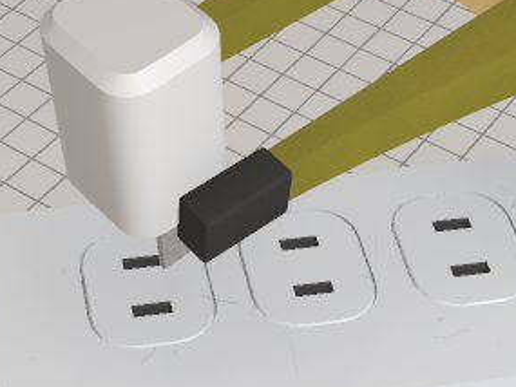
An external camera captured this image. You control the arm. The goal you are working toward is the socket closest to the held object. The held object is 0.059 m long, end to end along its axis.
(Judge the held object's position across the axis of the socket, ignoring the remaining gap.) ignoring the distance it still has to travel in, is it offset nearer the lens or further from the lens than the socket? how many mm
further from the lens, 1.8 mm
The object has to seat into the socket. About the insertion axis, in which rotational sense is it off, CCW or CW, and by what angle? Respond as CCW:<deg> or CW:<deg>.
CCW:29
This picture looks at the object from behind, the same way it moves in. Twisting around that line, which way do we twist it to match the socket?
Clockwise.
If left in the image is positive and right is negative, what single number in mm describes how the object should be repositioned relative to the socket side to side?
+1.5 mm
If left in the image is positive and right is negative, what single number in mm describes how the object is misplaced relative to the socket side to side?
-1.5 mm
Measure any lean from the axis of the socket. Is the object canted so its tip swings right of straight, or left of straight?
Right
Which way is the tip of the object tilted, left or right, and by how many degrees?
Right, 4 degrees
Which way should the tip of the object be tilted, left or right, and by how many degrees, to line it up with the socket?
Left, 4 degrees
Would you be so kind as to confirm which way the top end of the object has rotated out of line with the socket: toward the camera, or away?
Toward
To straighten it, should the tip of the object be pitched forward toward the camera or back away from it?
The tip should be pitched forward toward the camera.
